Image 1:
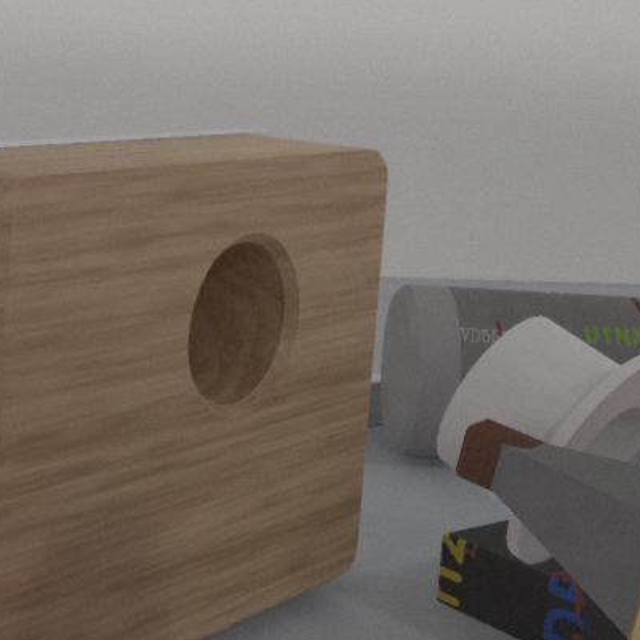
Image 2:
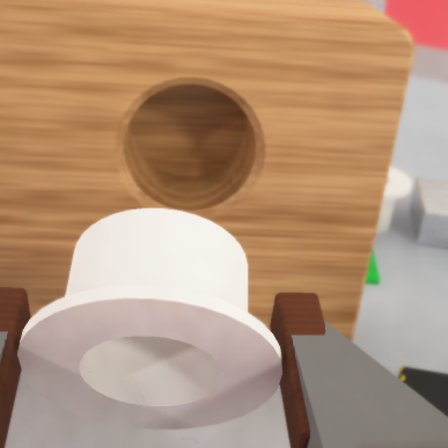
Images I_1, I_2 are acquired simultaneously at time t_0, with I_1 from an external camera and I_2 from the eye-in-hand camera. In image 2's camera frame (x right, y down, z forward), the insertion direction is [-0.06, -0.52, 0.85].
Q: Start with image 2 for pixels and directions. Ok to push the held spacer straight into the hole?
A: No. Swing the held spacer's back end 3.7° right and 21.7° to the near side, pivoting on its leading end. Move the held spacer 5.7 mm right. Then guide it straight in.
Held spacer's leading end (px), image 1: (496, 390)
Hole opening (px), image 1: (246, 325)
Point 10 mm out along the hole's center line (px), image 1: (291, 336)
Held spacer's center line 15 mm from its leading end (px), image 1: (575, 446)
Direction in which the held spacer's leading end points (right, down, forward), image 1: [-0.63, -0.50, 0.60]
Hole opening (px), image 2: (190, 153)
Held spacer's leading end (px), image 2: (161, 267)
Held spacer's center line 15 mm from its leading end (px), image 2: (153, 347)
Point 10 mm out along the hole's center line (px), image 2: (191, 170)
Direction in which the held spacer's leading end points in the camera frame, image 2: [0.02, -0.80, 0.60]
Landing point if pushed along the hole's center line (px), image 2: (165, 152)
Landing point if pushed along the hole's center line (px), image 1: (227, 329)
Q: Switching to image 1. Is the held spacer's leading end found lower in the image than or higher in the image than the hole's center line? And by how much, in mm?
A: Lower, 1.4 mm
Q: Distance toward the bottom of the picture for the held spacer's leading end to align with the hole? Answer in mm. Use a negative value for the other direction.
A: -1.4
